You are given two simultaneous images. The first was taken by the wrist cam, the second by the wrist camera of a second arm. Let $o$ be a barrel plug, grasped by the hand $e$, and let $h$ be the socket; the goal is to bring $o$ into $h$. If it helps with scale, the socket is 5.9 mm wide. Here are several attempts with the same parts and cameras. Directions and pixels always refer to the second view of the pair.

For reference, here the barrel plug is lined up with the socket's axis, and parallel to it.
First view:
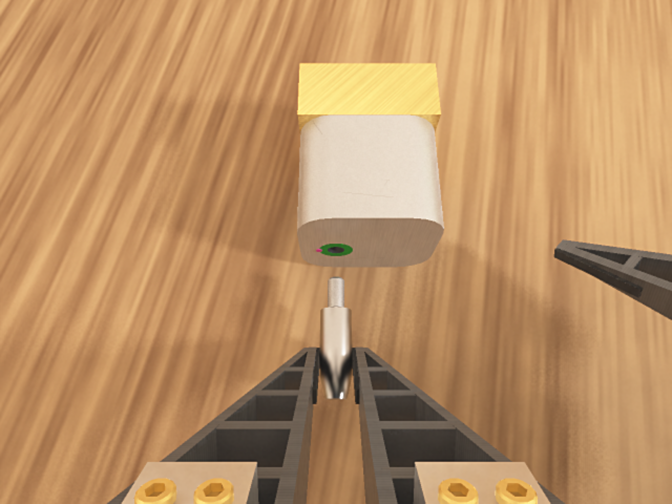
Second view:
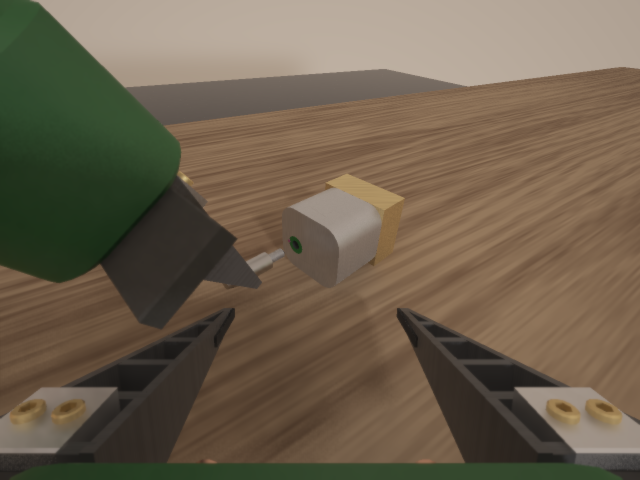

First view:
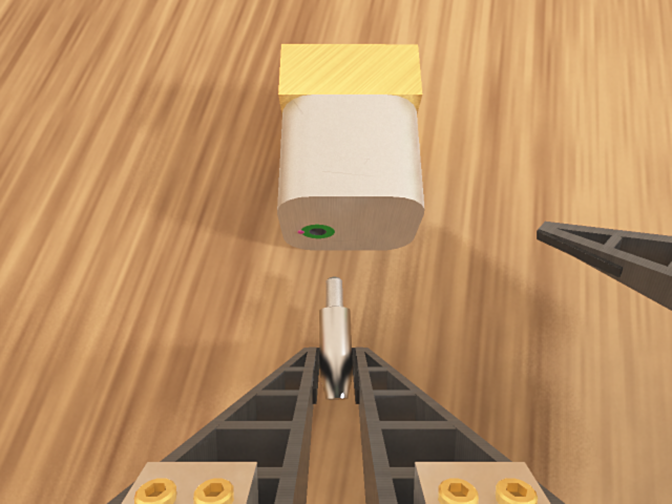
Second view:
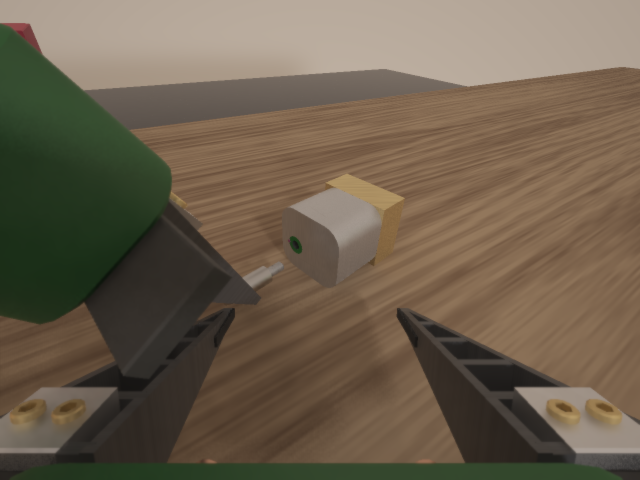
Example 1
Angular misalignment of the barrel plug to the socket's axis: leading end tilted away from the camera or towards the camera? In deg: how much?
2° away
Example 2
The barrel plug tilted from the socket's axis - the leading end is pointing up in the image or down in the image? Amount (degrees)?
1° up
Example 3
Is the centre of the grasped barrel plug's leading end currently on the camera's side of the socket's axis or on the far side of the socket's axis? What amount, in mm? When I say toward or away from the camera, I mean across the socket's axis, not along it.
1.4 mm to the camera's side
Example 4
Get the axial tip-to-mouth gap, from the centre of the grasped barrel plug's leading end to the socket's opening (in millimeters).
15.6

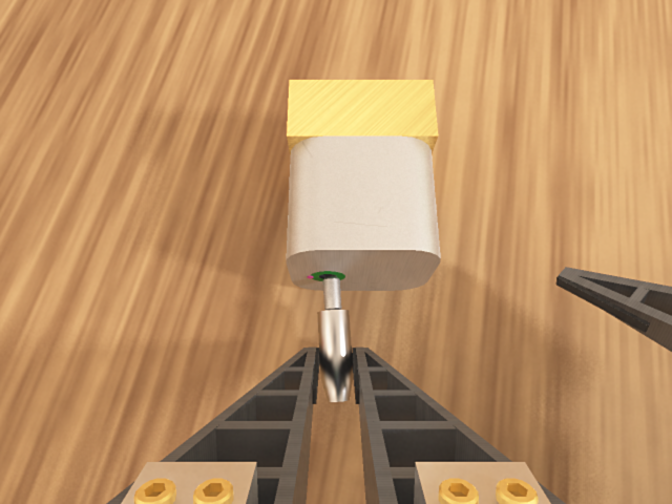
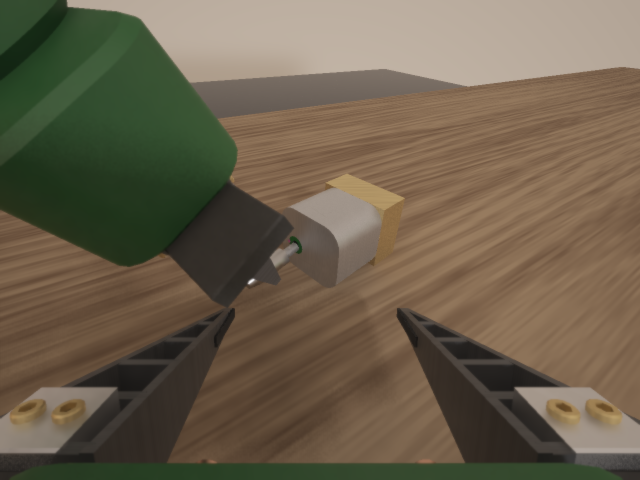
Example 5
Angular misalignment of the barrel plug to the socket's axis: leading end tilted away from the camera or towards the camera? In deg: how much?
3° towards
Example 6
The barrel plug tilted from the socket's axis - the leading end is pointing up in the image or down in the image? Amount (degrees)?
7° up
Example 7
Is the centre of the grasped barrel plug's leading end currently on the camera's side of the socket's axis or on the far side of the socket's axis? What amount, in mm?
1.0 mm to the camera's side
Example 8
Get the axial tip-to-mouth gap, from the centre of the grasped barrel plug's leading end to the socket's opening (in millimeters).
0.4
